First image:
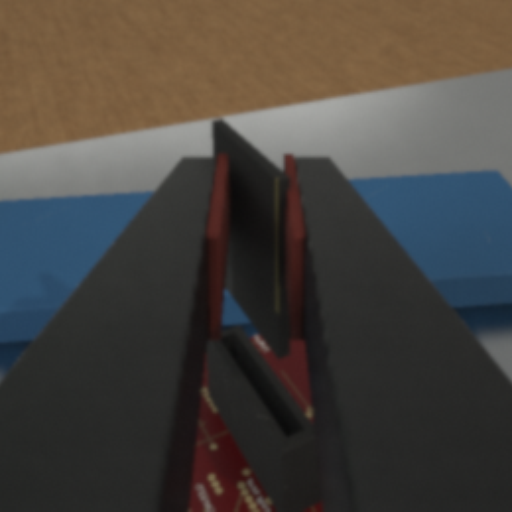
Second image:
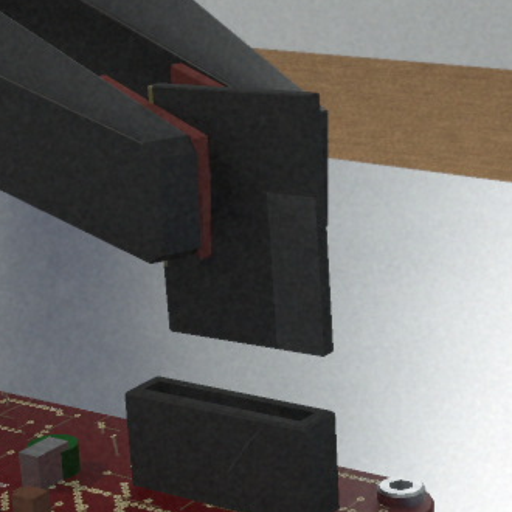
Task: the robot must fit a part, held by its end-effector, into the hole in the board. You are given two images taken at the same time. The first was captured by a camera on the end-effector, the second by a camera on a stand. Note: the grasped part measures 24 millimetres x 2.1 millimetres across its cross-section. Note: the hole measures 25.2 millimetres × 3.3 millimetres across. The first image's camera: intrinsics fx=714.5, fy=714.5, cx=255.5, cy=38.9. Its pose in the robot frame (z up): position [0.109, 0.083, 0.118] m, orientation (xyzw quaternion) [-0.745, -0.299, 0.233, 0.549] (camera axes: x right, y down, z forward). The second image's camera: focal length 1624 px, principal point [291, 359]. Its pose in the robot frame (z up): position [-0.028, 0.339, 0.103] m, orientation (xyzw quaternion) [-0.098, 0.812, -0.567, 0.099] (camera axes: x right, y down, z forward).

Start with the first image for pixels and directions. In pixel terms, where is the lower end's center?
[250, 313]
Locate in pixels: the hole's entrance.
[258, 380]
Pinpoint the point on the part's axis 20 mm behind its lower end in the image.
[248, 212]
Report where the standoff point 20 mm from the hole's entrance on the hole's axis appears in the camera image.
[256, 278]
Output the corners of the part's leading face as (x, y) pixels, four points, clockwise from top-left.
[216, 277], [227, 274], [289, 356], [278, 360]
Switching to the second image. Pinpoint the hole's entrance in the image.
[227, 400]
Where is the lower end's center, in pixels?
[249, 341]
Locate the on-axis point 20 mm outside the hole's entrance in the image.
[217, 252]
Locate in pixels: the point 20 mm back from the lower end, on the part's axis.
[238, 186]
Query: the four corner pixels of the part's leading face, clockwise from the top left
[169, 331], [179, 327], [333, 352], [324, 357]
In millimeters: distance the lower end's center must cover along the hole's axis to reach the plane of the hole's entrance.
9.3 mm
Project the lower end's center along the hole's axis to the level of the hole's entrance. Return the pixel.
[253, 410]
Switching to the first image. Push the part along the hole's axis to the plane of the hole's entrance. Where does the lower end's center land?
[251, 358]
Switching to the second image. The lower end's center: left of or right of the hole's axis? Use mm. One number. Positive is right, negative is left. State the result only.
3.3
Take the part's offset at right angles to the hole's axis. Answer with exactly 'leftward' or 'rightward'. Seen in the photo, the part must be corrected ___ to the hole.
leftward
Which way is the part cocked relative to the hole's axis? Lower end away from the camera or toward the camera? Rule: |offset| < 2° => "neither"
neither
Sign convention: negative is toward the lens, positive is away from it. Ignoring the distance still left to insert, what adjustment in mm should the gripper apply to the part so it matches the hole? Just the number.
4.2
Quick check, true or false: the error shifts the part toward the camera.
True
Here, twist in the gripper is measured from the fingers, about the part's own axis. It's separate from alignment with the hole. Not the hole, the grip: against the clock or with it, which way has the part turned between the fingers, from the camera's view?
against
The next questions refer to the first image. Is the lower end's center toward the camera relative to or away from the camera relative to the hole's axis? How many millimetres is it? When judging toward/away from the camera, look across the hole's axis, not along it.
5.2 mm away
